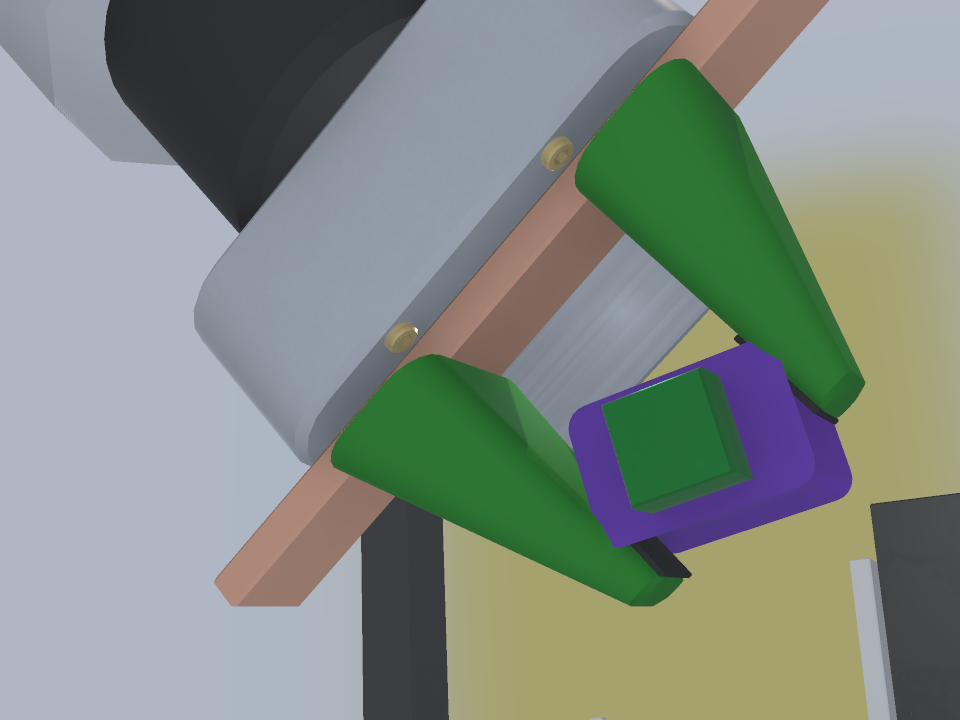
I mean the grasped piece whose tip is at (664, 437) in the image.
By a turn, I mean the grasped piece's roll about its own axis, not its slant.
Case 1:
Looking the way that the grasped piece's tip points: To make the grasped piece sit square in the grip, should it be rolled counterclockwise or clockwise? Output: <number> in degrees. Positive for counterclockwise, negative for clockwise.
-27

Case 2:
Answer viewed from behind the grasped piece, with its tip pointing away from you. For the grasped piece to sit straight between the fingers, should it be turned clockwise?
yes

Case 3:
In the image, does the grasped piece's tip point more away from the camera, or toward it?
toward

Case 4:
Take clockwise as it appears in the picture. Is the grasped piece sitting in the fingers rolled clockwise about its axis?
yes
